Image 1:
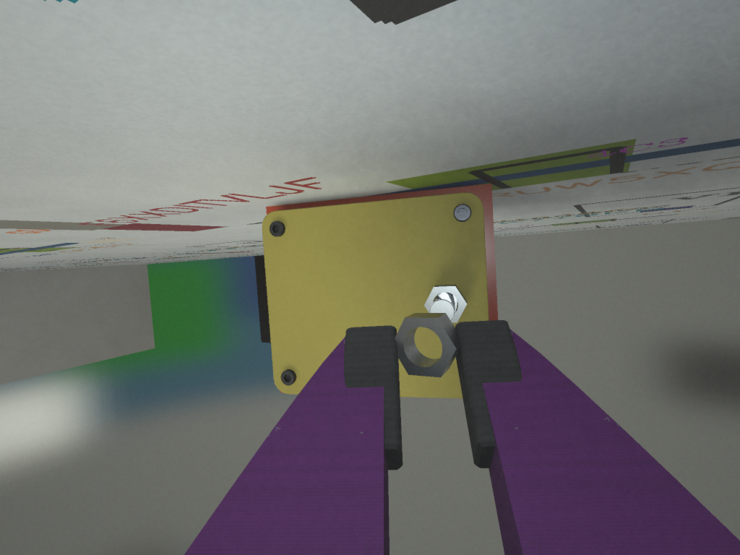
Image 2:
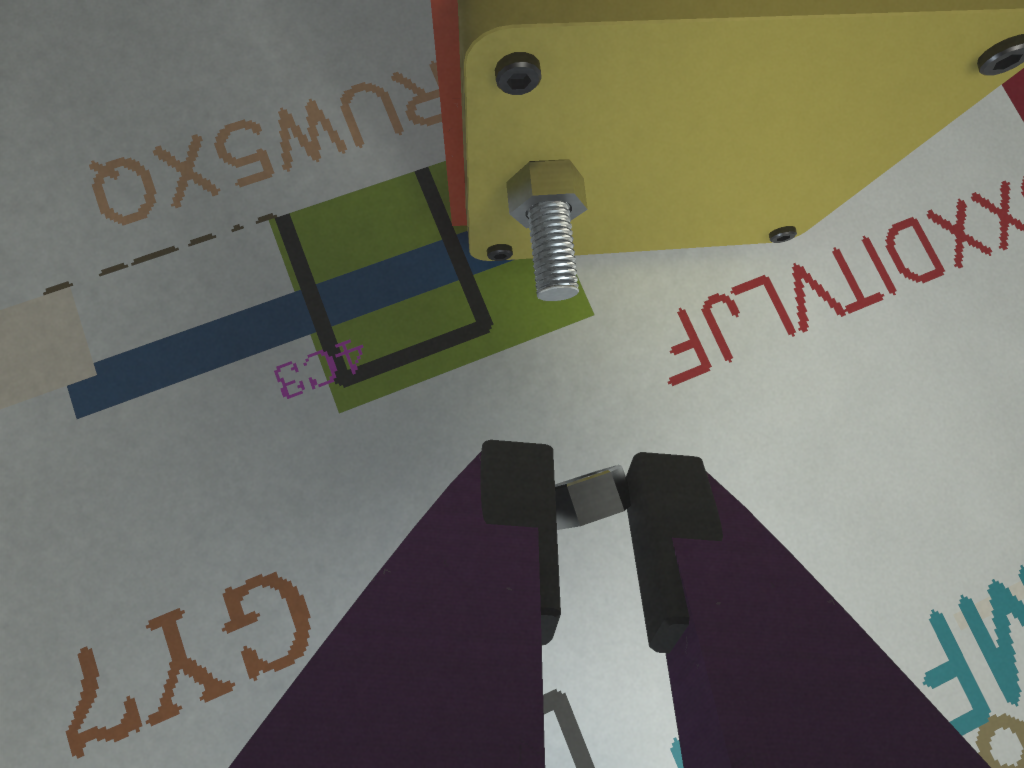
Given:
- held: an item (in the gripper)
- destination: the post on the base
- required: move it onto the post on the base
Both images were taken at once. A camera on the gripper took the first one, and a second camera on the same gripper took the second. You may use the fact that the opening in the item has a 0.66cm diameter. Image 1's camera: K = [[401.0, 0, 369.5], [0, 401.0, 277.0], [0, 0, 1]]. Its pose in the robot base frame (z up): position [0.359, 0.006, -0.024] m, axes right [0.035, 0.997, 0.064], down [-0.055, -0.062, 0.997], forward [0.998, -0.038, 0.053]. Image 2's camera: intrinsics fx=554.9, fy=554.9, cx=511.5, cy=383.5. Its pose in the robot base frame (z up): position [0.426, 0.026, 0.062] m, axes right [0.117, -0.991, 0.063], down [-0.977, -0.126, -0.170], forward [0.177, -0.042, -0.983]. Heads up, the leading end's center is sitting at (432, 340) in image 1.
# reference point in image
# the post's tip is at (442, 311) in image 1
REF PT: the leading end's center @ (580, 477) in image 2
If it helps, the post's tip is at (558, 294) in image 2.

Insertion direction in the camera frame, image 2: [-0.09, -0.98, 0.16]

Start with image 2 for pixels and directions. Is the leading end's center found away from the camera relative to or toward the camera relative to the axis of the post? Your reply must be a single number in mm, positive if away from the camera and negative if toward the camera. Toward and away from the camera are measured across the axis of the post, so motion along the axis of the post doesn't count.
-1.2

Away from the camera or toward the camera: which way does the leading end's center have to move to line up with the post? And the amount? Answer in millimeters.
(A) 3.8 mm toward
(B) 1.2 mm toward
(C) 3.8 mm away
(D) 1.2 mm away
D
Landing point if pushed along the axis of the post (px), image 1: (442, 316)

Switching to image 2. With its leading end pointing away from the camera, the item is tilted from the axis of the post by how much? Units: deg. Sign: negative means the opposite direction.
-2
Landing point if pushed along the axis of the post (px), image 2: (559, 291)
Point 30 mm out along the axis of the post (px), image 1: (429, 339)

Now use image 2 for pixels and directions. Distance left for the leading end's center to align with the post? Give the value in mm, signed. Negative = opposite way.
0.3

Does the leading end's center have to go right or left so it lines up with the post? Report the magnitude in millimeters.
Left, 0.3 mm
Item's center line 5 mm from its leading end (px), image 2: (593, 515)
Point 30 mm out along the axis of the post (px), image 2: (583, 519)
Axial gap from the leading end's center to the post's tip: 24.7 mm
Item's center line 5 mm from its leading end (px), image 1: (422, 346)

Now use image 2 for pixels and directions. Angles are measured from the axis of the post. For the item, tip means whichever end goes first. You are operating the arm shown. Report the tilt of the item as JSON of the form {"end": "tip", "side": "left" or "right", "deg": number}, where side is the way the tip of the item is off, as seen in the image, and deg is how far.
{"end": "tip", "side": "left", "deg": 13}

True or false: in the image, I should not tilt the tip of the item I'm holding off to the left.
True

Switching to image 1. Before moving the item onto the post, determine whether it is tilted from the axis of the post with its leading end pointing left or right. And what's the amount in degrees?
Right, 13°

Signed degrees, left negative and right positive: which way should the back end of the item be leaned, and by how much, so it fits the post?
+13°

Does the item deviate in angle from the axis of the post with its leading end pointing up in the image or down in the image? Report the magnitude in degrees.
Up, 1°

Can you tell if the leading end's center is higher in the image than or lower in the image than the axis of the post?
Lower

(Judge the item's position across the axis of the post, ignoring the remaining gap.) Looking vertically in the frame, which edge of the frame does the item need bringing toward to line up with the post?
The top edge
